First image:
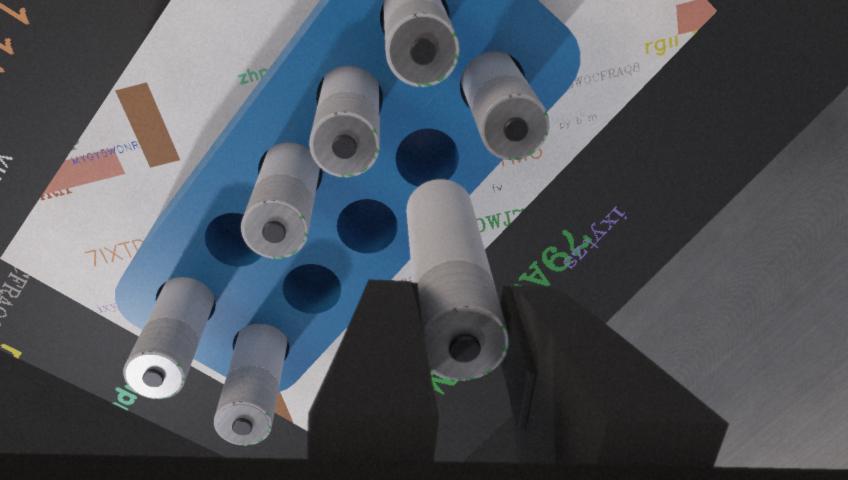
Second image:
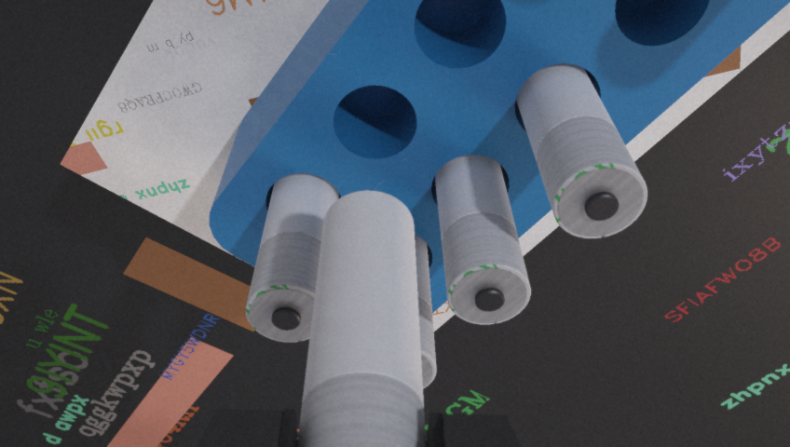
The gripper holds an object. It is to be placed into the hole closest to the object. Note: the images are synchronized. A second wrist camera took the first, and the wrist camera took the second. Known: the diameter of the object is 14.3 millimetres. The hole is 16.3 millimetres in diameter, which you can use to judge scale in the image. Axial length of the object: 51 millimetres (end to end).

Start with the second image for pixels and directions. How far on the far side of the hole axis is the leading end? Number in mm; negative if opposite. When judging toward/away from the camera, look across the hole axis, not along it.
0.7

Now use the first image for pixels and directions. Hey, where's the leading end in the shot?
(439, 208)

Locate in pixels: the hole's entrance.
(427, 158)

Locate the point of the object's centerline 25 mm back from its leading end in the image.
(449, 266)

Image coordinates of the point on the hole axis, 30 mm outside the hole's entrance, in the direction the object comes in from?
(435, 208)

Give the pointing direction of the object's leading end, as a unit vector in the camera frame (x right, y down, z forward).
[-0.06, -0.47, 0.88]

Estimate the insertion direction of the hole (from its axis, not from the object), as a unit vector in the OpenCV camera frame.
[-0.06, -0.47, 0.88]

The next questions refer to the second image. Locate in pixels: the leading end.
(368, 226)

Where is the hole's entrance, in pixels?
(375, 123)

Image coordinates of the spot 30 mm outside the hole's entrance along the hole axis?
(372, 217)

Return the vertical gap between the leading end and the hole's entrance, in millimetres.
31.5

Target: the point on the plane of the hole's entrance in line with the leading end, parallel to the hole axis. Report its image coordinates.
(371, 126)

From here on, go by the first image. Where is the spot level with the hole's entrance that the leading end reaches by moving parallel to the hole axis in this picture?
(429, 156)
